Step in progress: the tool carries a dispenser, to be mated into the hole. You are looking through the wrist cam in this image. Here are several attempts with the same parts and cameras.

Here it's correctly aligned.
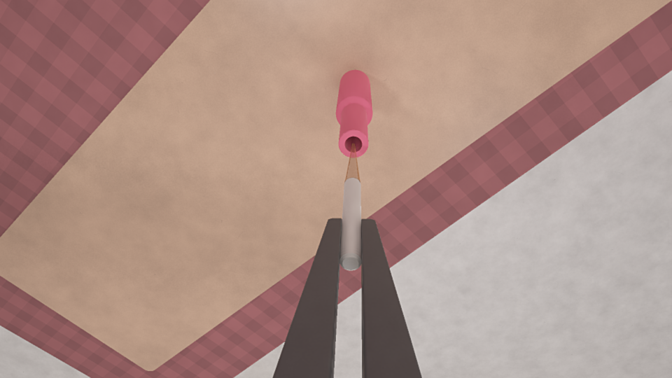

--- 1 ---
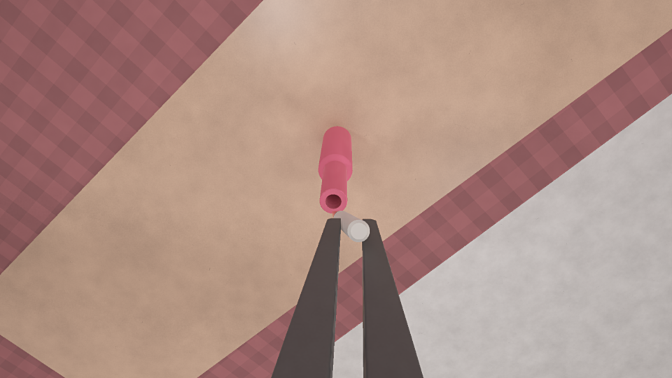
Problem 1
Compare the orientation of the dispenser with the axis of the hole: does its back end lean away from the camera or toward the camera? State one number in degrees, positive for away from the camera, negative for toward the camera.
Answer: -24
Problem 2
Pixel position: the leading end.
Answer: (333, 212)
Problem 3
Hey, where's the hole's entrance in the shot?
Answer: (333, 201)
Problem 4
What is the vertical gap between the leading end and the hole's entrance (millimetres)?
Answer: 11 mm

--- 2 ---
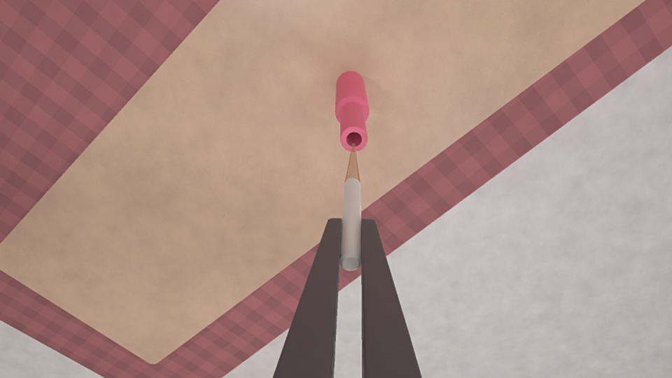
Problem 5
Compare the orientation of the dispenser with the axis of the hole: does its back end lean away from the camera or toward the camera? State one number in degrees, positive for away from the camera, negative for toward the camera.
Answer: 0
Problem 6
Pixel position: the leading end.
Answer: (353, 144)
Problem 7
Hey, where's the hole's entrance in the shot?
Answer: (354, 139)
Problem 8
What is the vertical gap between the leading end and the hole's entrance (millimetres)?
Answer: 23 mm

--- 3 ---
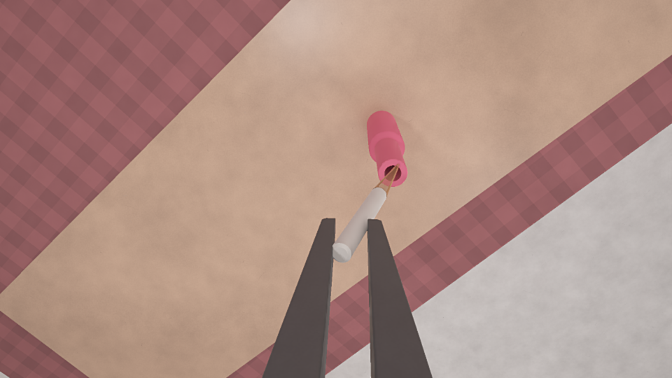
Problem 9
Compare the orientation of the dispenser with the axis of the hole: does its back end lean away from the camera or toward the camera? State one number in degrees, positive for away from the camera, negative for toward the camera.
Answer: -5
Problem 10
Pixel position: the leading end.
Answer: (398, 164)
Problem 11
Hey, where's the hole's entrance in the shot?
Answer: (392, 173)
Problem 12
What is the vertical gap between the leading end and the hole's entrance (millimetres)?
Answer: 2 mm

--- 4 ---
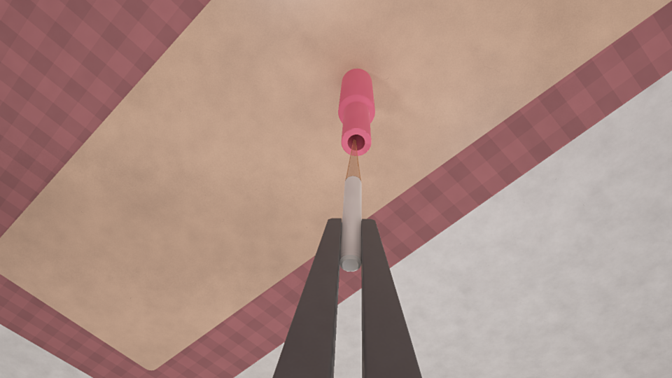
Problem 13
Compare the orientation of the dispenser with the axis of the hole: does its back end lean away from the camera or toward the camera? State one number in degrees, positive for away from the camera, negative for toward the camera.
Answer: 2
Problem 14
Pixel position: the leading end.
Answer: (354, 140)
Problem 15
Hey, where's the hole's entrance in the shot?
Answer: (356, 142)
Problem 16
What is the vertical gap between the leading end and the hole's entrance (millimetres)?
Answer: 0 mm

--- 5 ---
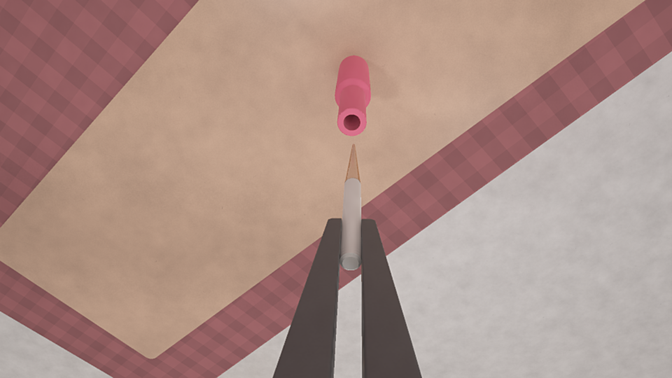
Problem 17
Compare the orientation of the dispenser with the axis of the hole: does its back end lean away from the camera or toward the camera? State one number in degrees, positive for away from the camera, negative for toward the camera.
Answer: 0
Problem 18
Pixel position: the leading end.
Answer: (353, 145)
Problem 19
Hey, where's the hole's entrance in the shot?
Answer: (351, 122)
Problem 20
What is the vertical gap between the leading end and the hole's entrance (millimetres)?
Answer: 11 mm

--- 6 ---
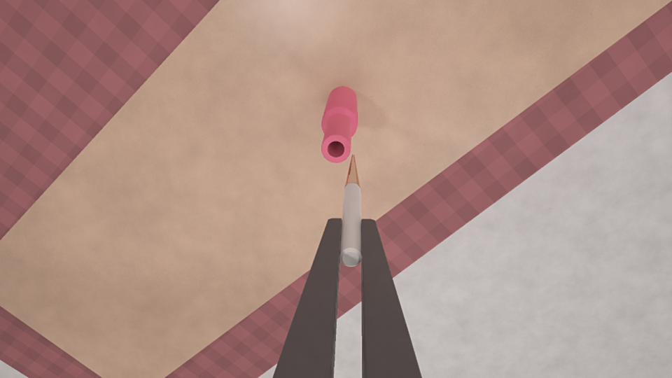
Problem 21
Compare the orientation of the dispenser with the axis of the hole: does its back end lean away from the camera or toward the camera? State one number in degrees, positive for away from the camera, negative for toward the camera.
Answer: 0
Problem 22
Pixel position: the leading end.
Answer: (353, 155)
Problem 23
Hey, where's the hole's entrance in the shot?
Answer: (335, 149)
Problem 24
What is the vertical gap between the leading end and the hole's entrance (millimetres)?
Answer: 2 mm

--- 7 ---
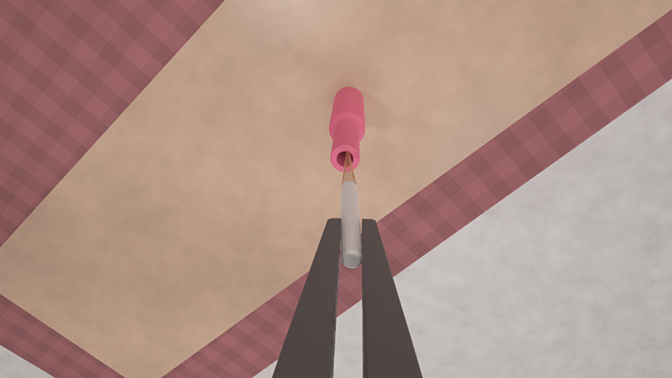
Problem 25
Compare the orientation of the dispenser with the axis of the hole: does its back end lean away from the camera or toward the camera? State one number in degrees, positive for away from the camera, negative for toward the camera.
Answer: -1
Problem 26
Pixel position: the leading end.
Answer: (347, 151)
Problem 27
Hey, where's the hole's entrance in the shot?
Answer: (345, 159)
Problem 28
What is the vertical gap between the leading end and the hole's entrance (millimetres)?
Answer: 0 mm
